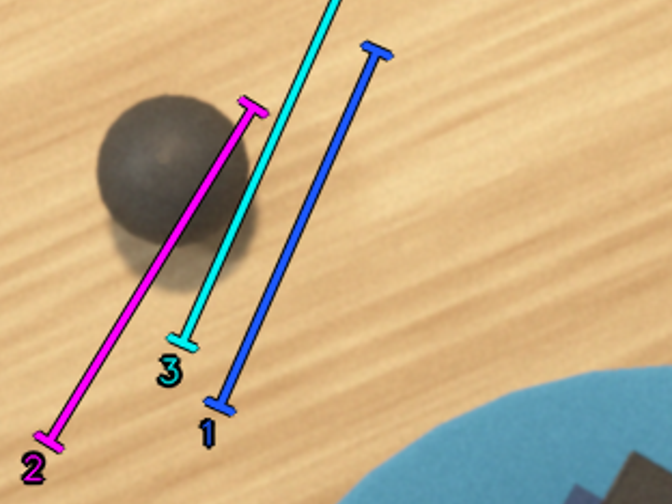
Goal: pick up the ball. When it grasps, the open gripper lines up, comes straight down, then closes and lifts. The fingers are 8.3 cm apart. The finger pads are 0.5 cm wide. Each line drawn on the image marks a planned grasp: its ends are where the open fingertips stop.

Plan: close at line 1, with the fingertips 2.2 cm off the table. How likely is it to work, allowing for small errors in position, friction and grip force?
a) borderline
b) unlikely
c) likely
b
